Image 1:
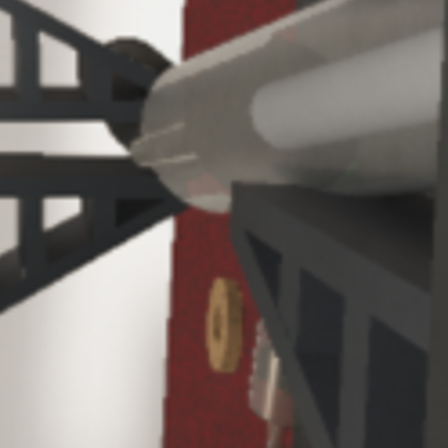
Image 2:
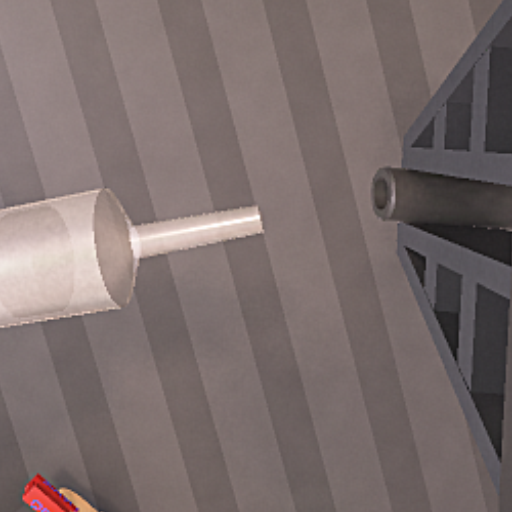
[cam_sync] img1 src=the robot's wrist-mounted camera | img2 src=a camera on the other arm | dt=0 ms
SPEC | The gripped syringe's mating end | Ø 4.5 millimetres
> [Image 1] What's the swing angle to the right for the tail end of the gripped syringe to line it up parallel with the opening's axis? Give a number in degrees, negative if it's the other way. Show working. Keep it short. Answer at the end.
Leading end at x=143, y=152
50 mm back along its center line: x=365, y=94
If it were straight, that would be at x=211, y=272
The difference has a component of 168.0 px to the right
At about 12.74 px/mm, that's 168.0 / 12.74 = 13.2 mm
Its tail end leans asin(13.2 / 50) = 15° that way, so its leading end points to the left
Final answer: -15

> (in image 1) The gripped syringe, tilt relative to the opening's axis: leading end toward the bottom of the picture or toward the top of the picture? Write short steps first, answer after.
Leading end at x=143, y=152
50 mm back along its center line: x=365, y=94
If it were straight, that would be at x=211, y=272
The difference has a component of 173.9 px toward the top of the picture
At about 12.04 px/mm, that's 173.9 / 12.04 = 14.4 mm
Its tail end leans asin(14.4 / 50) = 17° that way, so its leading end points toward the bottom of the picture
Final answer: down

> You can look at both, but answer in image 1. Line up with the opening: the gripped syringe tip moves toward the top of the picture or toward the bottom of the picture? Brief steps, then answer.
Leading end at x=143, y=152, opening at x=185, y=152
Gap along the axis ≈ 20.1 mm
Pushed straight in, it lands at x=128, y=125
Its miss has a component of 25.5 px toward the top of the picture
Scale that way ≈ 6.87 px/mm
Offset = 25.5 / 6.87 = 3.7 mm
Final answer: down

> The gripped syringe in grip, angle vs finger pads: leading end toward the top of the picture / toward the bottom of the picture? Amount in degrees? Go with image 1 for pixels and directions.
16° down

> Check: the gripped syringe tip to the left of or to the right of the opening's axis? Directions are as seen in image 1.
left

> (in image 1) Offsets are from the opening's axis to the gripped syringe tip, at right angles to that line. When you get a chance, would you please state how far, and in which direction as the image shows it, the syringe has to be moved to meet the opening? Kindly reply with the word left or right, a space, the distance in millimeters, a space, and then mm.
right 8.0 mm
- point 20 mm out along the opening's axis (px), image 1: x=209, y=184
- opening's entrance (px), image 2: x=380, y=193
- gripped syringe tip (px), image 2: x=261, y=218
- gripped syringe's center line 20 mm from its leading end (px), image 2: x=121, y=244
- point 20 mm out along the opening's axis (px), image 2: x=250, y=184
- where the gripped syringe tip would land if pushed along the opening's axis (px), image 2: x=404, y=228
